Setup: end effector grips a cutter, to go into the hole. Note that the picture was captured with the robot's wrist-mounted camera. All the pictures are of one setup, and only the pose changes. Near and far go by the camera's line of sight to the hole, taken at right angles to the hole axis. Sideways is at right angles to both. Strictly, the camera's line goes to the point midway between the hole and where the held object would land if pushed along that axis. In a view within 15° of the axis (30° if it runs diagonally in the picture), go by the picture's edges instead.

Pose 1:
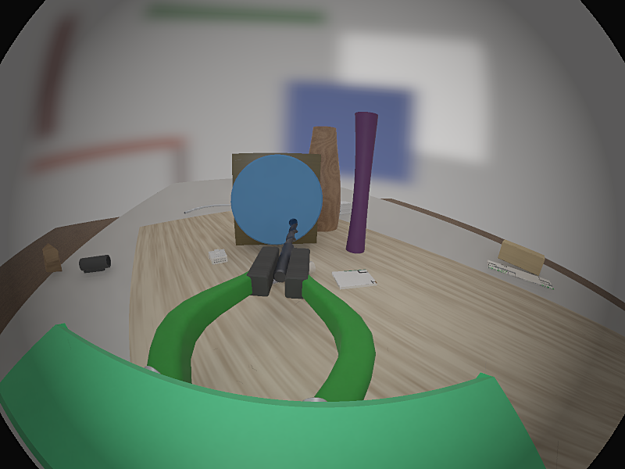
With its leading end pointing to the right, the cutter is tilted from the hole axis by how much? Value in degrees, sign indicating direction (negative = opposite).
+10

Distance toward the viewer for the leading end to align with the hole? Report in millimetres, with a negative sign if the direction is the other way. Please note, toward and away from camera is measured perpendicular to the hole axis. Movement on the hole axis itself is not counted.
0.0

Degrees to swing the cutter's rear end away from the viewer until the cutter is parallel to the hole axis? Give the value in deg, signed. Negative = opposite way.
+5

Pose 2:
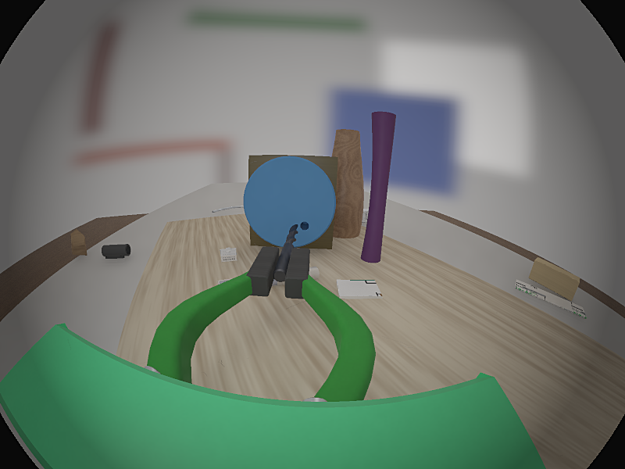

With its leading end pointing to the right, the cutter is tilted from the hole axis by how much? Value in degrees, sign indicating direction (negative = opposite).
0

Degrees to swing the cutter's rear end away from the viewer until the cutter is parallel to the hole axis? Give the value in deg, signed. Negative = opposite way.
0

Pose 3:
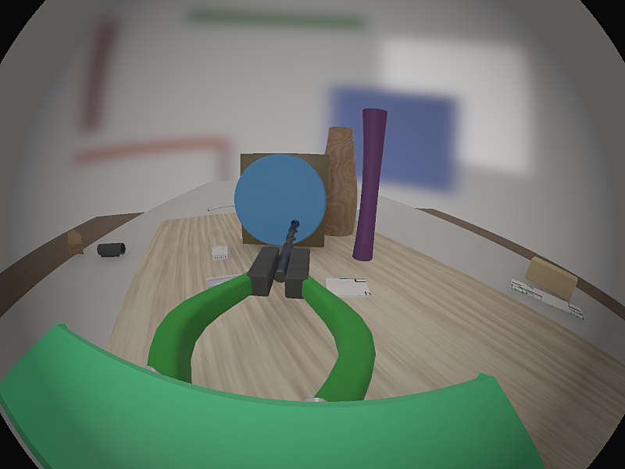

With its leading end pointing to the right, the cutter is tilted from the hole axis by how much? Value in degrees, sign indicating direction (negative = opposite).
0

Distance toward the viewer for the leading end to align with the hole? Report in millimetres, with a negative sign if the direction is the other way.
0.0

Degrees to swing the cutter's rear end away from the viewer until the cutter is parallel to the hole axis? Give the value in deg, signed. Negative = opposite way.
0

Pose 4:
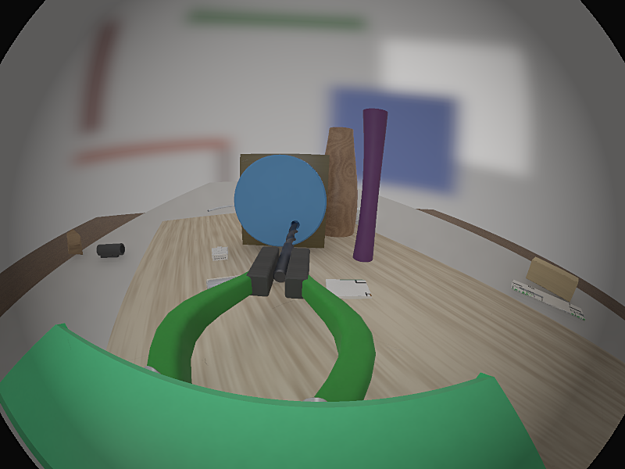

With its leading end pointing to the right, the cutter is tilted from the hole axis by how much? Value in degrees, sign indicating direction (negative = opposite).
0

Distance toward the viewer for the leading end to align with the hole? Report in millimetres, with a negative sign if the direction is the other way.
0.0

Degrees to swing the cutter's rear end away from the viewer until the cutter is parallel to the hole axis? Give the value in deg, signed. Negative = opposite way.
0

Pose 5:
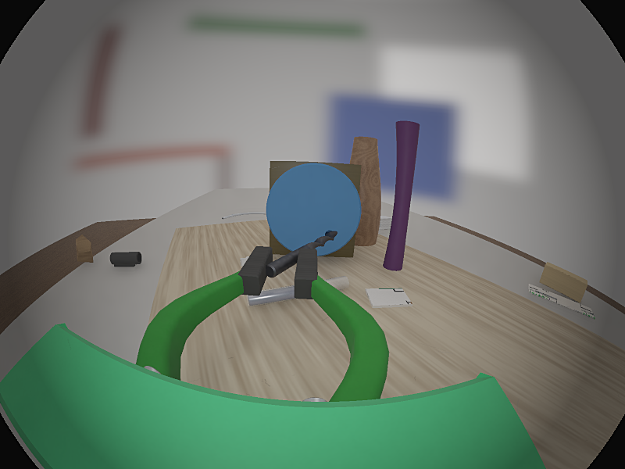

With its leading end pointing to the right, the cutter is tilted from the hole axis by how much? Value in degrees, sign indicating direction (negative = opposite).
+25

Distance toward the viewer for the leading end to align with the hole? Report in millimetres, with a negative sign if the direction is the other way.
-1.7

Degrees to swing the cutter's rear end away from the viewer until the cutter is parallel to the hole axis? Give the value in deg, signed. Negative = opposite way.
+10

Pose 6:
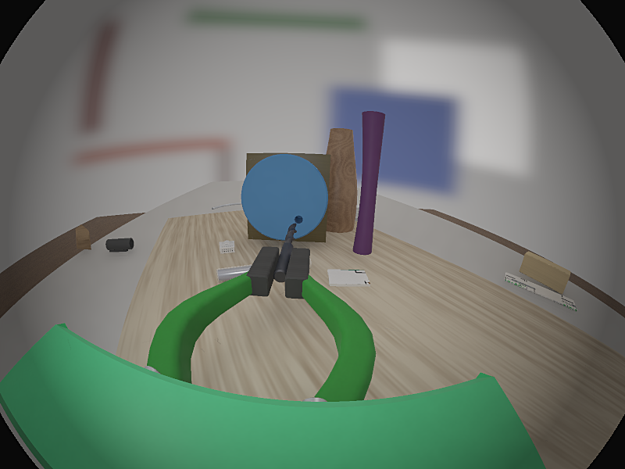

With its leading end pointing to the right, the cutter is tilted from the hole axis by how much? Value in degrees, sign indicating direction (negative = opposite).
-1

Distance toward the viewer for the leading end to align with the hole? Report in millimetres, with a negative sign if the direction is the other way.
+2.0

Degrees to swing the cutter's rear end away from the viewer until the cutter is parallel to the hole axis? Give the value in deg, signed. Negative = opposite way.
0

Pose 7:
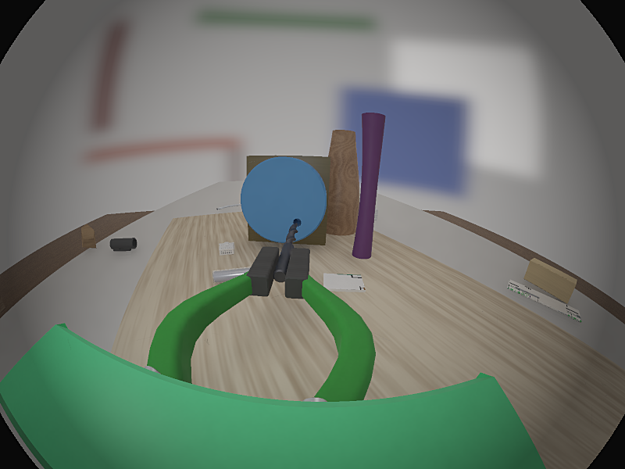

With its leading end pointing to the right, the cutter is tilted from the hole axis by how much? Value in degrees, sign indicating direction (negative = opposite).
-2

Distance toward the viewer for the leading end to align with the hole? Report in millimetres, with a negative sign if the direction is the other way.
-1.4

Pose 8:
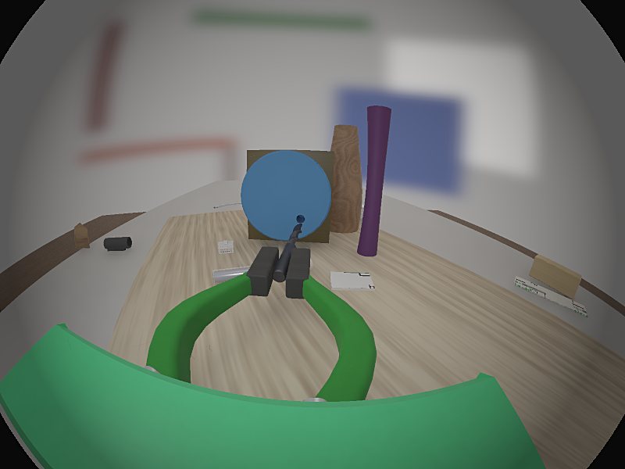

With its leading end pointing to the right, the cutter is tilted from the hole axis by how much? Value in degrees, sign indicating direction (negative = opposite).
+2

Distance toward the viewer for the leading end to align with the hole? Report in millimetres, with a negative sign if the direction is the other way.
+4.0
